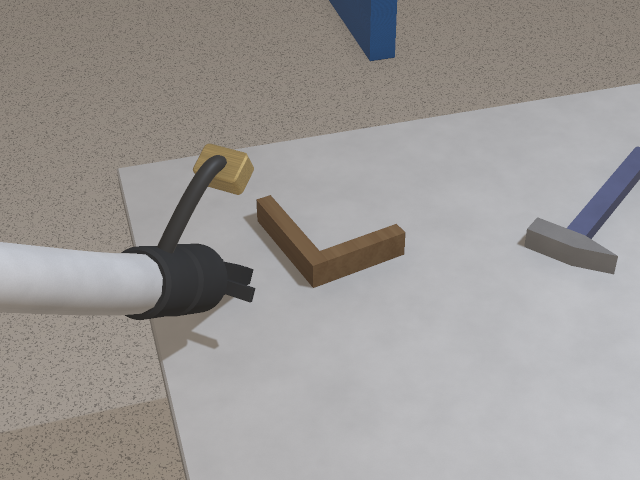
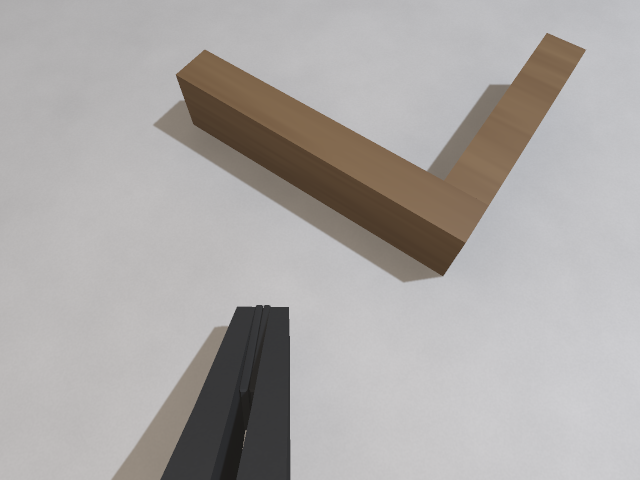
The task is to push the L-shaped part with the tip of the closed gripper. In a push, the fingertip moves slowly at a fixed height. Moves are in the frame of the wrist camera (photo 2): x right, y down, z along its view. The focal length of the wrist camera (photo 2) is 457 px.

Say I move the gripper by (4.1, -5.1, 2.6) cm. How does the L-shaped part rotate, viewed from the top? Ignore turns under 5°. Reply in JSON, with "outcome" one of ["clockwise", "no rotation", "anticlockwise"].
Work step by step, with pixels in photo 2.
The push goes from (264, 322) to (378, 176).
In photo 2, it goes mostly up.
The center of mass is at (399, 148). Projected to the push's height, it's at (398, 154).
The push's line passes through the center of mass.
Pushing up, through the center of mass, slides it with almost no turn.
Answer: {"outcome": "no rotation"}
